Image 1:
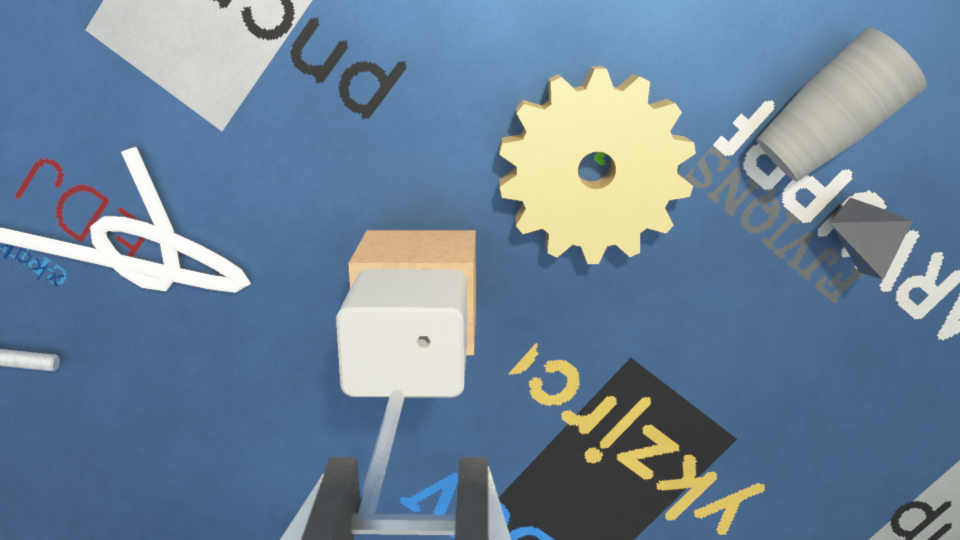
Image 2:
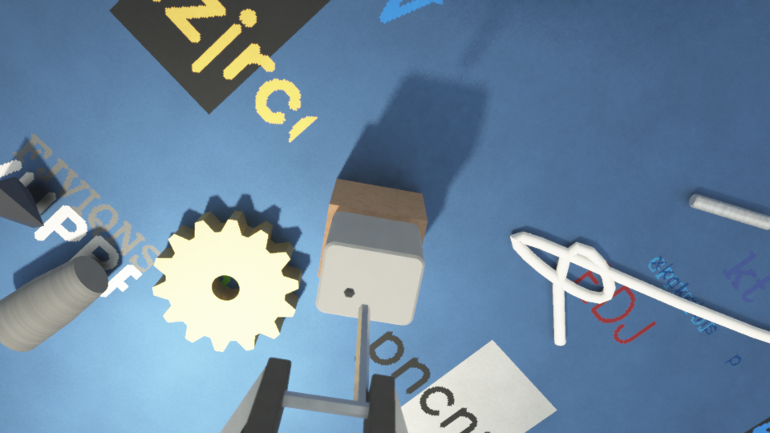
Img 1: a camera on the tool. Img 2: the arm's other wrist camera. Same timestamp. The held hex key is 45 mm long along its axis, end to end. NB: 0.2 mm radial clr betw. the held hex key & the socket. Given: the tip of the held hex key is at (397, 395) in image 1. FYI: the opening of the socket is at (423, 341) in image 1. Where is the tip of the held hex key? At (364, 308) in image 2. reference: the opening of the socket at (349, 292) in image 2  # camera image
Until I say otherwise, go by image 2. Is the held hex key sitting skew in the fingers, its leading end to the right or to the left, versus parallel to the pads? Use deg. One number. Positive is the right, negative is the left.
-1
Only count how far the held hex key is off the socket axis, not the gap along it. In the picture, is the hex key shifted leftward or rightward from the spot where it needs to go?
It's shifted rightward.
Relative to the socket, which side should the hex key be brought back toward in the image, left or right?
Left
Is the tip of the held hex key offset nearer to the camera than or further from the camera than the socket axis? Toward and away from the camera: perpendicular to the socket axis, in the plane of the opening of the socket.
nearer
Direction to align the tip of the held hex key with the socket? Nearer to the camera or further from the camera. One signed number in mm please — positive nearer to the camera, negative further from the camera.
-4.3
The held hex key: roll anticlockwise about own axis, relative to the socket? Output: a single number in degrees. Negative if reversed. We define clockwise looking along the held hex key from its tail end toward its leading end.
0
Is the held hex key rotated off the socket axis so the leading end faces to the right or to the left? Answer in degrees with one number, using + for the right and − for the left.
-1
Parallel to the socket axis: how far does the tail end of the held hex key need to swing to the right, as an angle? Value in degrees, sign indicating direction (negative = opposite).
-1
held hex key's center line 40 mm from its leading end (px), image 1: (366, 509)
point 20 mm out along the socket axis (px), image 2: (345, 325)
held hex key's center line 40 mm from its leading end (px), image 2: (360, 398)
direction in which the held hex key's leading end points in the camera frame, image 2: [-0.02, -0.32, 0.95]
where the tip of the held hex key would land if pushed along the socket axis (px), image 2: (366, 280)
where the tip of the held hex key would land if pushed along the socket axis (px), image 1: (406, 360)
